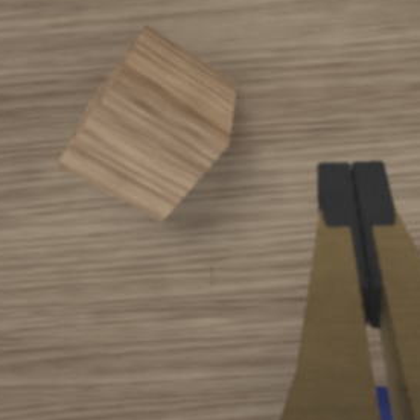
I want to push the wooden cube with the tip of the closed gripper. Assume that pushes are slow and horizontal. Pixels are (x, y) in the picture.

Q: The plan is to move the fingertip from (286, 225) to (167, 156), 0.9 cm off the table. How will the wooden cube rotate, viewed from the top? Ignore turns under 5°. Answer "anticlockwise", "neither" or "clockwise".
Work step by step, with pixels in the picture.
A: In the picture, it goes mostly left.
The center of mass is at (153, 121). Projected to the push's height, it's at (158, 107).
The push's line passes below the center of mass.
Pushing left, below the center of mass, turns it clockwise.
Answer: clockwise
